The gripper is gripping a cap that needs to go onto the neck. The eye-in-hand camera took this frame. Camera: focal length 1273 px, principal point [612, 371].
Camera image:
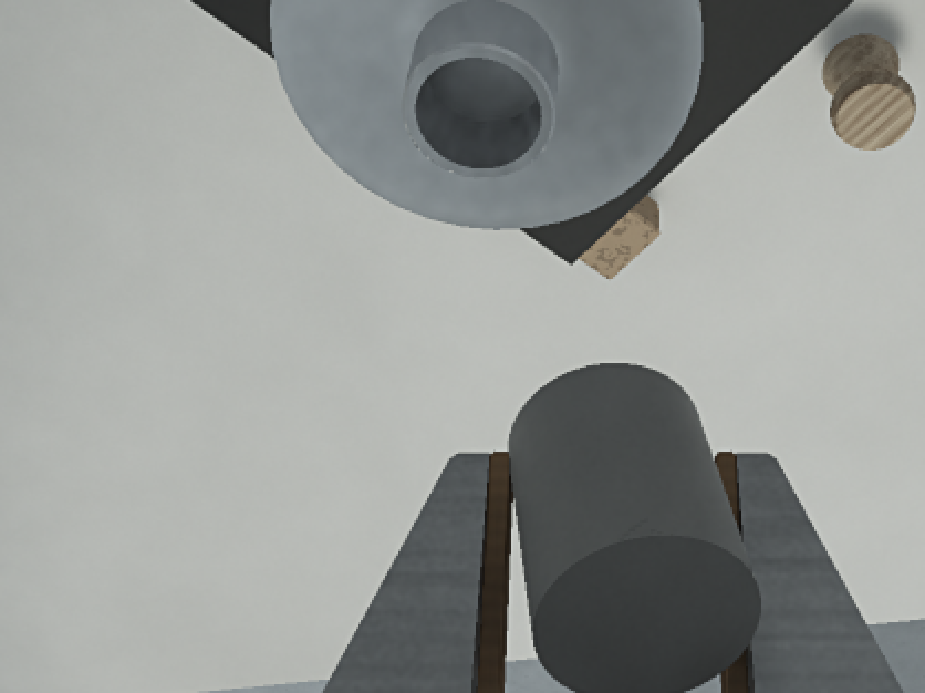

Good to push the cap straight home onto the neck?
Not yet. Tilt the cap's tail end 8° to the left and 8° away from the viewer, pivoting on its leading end. Shift the cap 14.0 mm to the left and 22.3 mm toward the viewer. Then guide it straight on.
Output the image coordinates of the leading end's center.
[604, 441]
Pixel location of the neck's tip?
[478, 114]
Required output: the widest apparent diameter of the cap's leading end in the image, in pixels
195
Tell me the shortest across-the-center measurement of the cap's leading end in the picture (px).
152
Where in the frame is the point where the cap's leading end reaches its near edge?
[611, 360]
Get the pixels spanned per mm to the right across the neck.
10.6
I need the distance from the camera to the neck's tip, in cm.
12.4 cm
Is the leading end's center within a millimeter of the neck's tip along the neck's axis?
no
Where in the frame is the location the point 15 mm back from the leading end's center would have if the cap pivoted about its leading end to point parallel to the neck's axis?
[603, 564]
